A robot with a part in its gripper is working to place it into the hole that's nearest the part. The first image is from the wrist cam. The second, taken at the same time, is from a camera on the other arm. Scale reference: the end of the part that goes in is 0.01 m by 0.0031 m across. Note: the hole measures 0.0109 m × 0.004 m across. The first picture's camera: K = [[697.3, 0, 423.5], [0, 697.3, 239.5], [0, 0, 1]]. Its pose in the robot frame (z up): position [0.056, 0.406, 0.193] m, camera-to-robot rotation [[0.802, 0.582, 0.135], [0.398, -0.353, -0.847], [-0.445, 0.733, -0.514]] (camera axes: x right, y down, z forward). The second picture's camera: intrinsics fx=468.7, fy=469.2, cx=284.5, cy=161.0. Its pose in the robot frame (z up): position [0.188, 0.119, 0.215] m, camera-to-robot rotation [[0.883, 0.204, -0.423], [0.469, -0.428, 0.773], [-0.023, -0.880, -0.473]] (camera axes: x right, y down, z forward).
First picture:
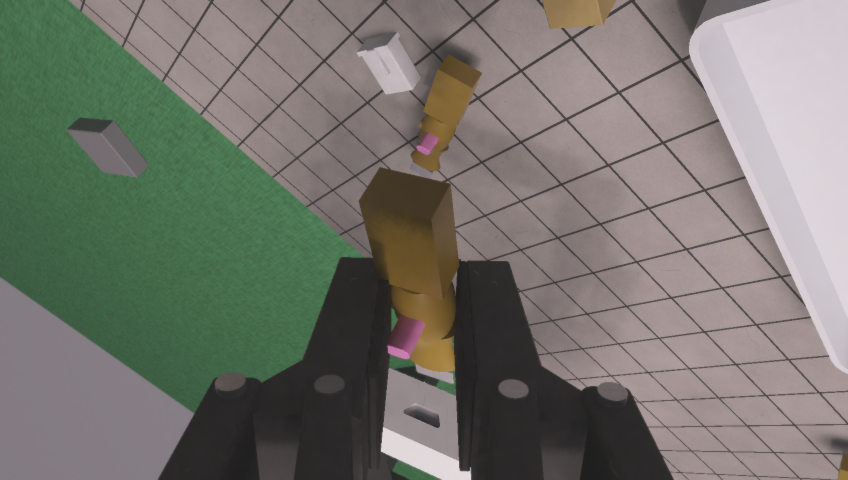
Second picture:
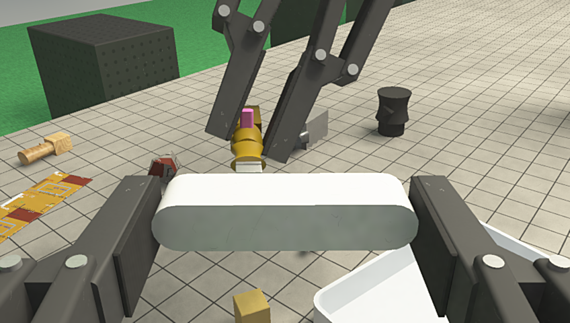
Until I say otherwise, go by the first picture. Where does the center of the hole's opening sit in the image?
(423, 414)
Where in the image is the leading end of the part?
(437, 373)
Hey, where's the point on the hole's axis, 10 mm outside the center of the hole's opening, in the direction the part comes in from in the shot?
(422, 398)
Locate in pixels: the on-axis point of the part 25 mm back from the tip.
(427, 318)
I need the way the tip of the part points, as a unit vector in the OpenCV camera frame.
[0.10, 0.63, 0.77]
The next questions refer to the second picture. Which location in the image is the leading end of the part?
(249, 175)
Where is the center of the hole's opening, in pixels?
(237, 194)
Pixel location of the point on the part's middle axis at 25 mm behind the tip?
(247, 147)
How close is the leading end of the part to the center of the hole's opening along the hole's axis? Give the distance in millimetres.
20.1 mm
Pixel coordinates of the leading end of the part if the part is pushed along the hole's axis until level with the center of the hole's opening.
(245, 203)
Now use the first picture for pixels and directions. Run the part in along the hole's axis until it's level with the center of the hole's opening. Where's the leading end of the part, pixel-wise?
(437, 406)
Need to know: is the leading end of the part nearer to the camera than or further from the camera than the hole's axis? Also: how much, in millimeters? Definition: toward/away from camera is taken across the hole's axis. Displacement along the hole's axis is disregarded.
2.1 mm further
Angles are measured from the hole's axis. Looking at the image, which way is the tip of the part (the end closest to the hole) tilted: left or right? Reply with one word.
right
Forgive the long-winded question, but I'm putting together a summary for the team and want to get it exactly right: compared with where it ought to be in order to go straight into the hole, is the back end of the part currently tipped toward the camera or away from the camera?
Away
